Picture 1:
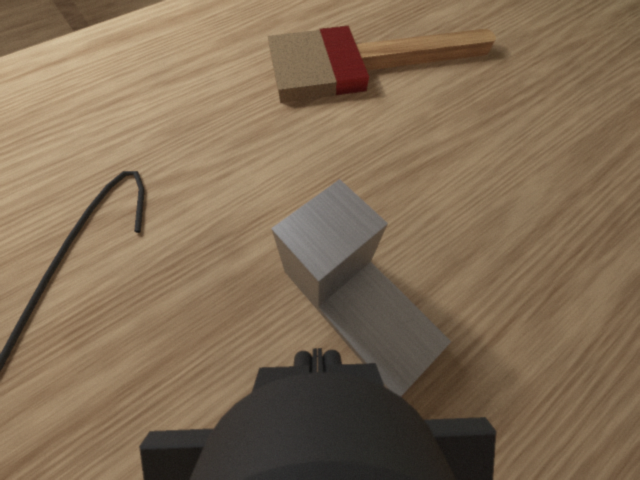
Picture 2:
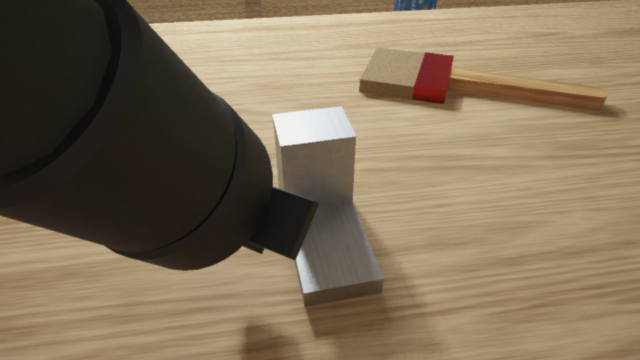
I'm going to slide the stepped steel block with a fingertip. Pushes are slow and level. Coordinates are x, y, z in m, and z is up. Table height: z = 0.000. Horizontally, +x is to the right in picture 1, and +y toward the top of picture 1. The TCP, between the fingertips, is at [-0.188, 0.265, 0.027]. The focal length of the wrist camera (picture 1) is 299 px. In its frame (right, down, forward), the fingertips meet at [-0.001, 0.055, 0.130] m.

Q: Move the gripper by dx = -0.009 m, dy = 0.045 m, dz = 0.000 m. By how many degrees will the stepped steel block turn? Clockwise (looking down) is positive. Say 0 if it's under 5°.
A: 28

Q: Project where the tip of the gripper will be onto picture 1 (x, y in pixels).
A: [299, 267]

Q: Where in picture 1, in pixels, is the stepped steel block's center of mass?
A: [342, 272]
